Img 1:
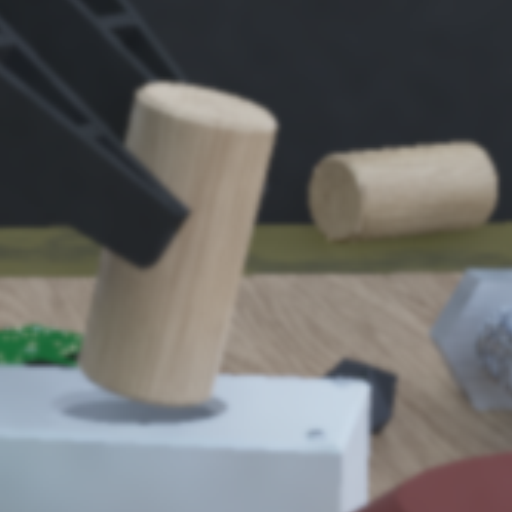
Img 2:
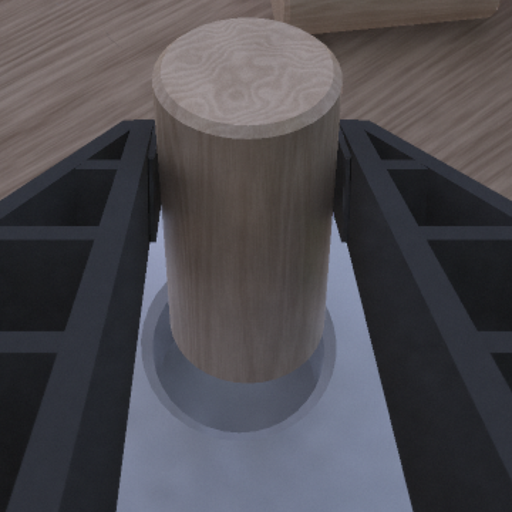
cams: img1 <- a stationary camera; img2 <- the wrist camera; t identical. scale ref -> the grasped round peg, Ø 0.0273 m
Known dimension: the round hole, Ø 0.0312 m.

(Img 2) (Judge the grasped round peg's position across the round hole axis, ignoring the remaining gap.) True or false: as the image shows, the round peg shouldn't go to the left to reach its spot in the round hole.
False
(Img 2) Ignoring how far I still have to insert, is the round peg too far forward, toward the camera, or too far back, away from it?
It's too far back.
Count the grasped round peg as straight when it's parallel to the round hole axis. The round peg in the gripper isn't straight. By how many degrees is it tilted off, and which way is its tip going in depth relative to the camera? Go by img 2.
13°, tip toward the camera
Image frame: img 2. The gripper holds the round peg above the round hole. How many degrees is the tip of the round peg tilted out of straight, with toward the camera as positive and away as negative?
+13°
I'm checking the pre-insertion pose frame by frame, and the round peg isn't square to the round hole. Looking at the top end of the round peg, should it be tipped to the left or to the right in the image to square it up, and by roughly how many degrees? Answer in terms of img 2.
To the right, about 2°
